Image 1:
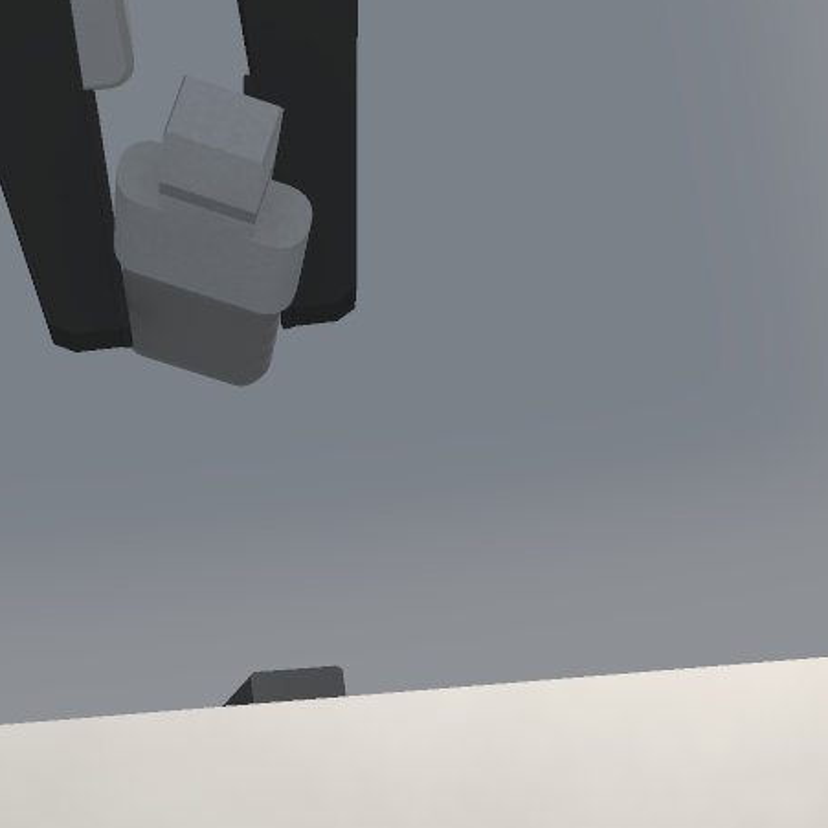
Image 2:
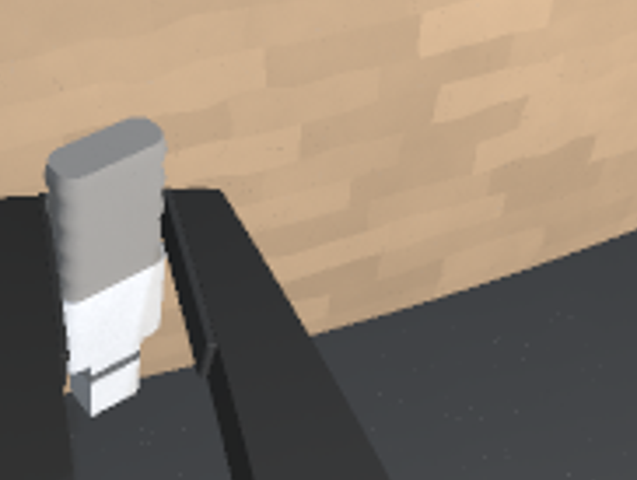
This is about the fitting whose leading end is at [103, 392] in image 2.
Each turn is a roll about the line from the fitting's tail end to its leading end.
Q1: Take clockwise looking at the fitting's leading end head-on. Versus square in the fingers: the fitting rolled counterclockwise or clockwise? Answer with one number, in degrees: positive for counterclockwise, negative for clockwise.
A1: -25
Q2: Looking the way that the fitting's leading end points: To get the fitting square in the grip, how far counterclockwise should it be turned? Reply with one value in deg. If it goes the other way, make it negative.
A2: -25
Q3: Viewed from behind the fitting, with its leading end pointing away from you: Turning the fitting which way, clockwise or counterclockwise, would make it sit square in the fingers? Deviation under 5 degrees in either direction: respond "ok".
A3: Clockwise
